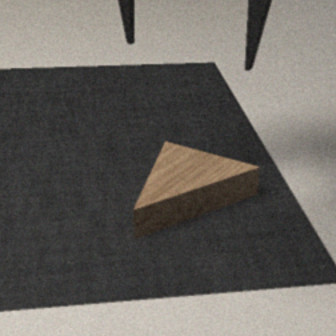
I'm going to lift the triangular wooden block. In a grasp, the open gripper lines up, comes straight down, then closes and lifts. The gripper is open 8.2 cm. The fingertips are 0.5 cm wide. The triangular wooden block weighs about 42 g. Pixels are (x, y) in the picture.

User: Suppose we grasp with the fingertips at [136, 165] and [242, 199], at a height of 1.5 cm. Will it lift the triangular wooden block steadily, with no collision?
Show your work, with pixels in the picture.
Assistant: Way in: clear.
The fingers overlap it by 0.6 cm from their tips.
Width at the pads: 4.7 cm
Once gripped, the pads press on it about 20° from head-on.
Weight: about 42 g
Center of mass: [187, 184], 0.4 cm horizontally from the middle of where it's gripped
The pads can hold that.
Answer: Yes.
